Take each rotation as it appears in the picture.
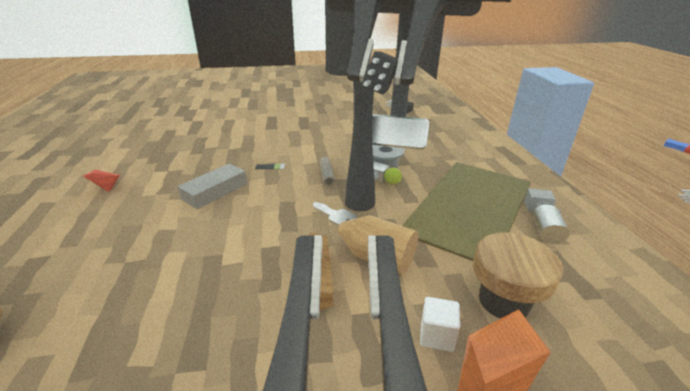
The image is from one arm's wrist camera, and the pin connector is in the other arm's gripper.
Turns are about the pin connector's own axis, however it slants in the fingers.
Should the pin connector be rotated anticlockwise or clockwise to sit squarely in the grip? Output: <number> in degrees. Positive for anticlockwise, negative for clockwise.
18.0
